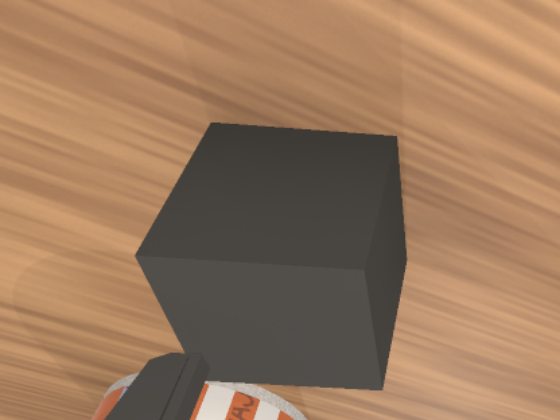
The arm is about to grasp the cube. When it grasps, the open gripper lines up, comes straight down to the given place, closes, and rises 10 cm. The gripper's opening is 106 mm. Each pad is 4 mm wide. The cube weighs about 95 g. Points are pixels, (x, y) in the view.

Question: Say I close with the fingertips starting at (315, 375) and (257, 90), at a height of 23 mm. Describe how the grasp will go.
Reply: It's held firmly, and lifts cleanly.
